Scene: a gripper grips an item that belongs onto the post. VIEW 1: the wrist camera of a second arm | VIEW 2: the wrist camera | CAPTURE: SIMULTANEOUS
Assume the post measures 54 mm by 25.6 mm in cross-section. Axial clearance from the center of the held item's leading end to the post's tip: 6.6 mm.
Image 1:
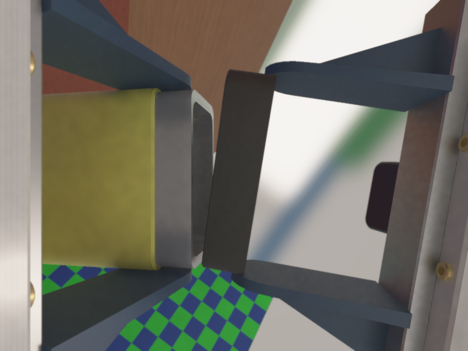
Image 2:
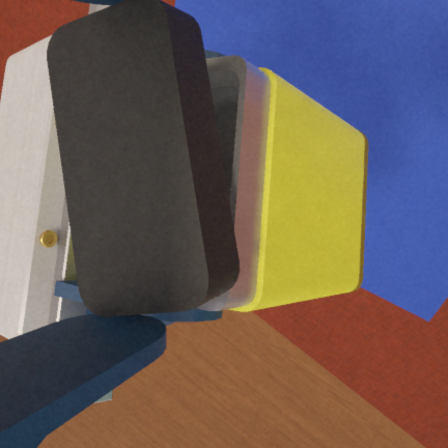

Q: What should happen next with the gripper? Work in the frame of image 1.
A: Tilt the item's back end 9 deg up in the image and 5 deg towards the camera, pivoting on its leading end. Turn it 11 deg clockwise, as seen from its back end. Move the item 3.2 mm down in the image and 2.9 mm away from the camera. Then push it straight on.

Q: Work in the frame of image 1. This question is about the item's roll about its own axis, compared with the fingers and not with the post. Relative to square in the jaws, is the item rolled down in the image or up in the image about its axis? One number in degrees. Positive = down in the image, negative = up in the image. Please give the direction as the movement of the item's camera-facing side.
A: 11

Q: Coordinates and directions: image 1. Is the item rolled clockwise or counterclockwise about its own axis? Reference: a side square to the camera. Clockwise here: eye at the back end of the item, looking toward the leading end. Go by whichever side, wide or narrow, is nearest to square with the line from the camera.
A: Counterclockwise
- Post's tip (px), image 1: [203, 179]
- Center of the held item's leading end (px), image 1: [221, 169]
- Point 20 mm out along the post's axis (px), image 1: [263, 179]
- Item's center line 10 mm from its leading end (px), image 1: [252, 174]
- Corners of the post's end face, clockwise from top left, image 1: [191, 86], [213, 107], [213, 250], [191, 272]
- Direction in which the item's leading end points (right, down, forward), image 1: [-0.98, -0.16, 0.08]
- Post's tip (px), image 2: [188, 177]
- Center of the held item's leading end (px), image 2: [159, 158]
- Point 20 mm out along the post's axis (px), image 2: [123, 163]
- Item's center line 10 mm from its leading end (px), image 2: [129, 158]
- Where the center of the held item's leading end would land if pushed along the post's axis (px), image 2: [178, 163]
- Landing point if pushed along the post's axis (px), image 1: [201, 169]
